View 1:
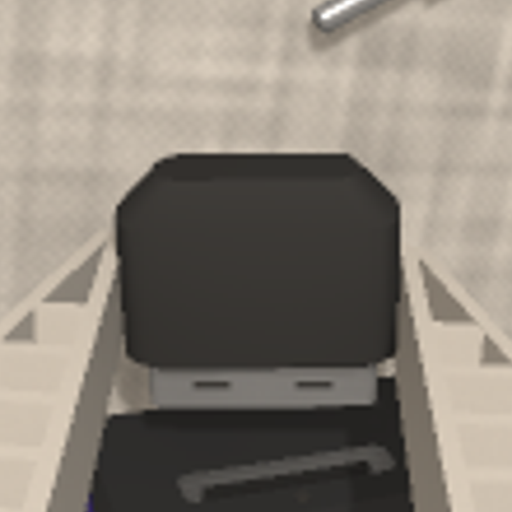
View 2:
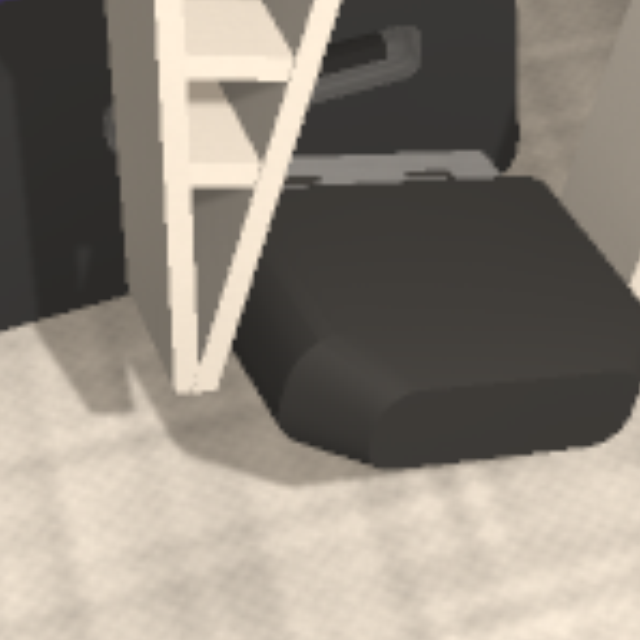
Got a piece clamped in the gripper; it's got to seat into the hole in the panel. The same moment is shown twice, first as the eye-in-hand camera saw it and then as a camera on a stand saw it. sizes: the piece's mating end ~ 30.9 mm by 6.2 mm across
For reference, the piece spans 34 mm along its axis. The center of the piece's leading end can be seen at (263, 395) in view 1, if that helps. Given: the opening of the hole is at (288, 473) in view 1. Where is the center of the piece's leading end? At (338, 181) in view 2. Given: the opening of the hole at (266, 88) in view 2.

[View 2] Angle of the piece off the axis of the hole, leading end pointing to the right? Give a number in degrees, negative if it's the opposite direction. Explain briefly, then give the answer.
Leading end at (338, 181)
30 mm back along its center line: (484, 387)
If it were straight, that would be at (460, 396)
The difference has a component of 25.5 px to the right
At about 11.96 px/mm, that's 25.5 / 11.96 = 2.1 mm
Its tail end leans asin(2.1 / 30) = 4° that way, so its leading end points to the left
So: -4

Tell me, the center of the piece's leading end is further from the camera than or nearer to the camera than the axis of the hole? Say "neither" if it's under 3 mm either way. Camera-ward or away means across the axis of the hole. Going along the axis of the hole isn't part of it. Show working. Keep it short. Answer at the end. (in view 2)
View 2: leading end at (338, 181), hole at (266, 88)
View 1: leading end at (263, 395), hole at (288, 473)
Let g be the gap along the axis, d the offset away from view 2's camera, and s the offset to the right in view 2
s ≈ 1.6 mm
In view 2 it looks 10.7 mm out along the axis: 0.65 g + 0.76 d = 10.7
In view 1 it looks -4.0 mm across the axis (right is positive): -0.64 d - 0.77 s = -4.0
Solving: g = 11.4 mm, d = 4.3 mm
So: Further

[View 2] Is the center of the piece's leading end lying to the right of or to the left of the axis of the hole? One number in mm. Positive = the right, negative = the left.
1.6

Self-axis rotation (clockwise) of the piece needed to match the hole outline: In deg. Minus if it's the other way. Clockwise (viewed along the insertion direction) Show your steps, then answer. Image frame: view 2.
Across its leading end, its midline runs from (184, 188) to (481, 175)
Matched to the hole, that would run from (181, 235) to (488, 130)
So it's rolled about 19° clockwise
So: -19
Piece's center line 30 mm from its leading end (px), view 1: (257, 197)
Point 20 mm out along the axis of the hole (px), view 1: (295, 351)
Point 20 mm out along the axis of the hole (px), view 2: (339, 218)
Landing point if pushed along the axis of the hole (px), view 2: (298, 111)
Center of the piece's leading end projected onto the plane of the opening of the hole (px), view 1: (260, 461)

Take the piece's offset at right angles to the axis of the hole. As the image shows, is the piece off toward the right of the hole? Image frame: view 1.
No

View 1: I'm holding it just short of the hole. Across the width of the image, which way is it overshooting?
To the left.
